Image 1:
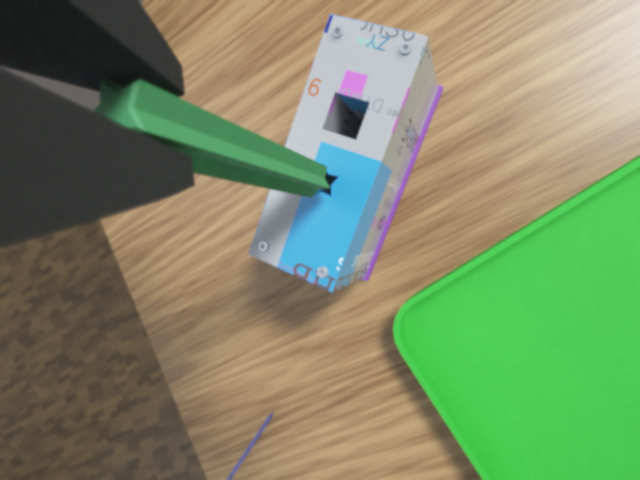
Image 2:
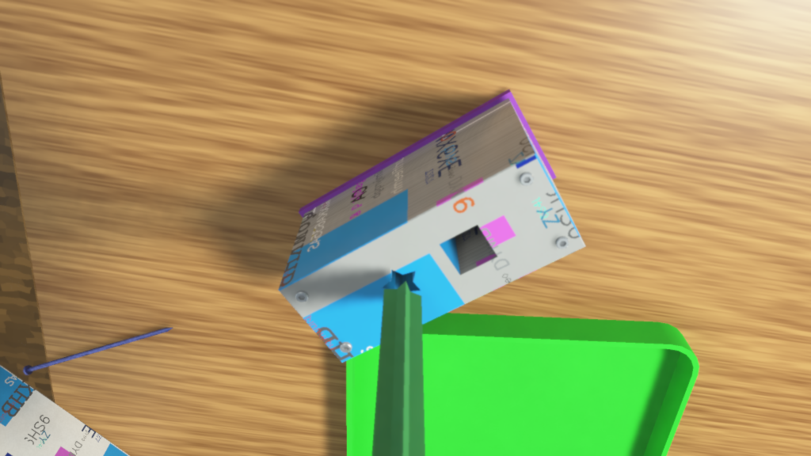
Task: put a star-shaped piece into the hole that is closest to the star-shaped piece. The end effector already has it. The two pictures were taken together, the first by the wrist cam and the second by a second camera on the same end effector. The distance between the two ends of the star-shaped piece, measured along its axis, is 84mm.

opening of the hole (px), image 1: (321,182)
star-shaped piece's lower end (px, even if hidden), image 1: (315,180)
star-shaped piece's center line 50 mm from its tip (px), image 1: (238,154)
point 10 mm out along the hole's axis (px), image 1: (311,178)
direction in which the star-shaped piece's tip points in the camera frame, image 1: [0.33, -0.02, 0.94]
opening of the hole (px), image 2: (401,284)
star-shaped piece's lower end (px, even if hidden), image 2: (401,296)
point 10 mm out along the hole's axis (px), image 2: (401,303)
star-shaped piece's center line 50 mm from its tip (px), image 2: (398,424)
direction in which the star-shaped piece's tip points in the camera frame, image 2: [0.00, -0.49, 0.87]
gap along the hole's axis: 6 mm
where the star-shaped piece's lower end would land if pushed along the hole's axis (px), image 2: (401,284)
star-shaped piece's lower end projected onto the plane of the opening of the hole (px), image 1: (321,182)
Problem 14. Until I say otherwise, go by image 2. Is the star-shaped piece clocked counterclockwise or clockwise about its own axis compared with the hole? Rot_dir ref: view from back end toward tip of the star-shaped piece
counterclockwise
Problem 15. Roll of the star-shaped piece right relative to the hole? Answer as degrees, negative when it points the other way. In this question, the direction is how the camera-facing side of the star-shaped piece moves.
-28
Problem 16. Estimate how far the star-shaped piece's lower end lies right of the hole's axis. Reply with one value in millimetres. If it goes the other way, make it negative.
0
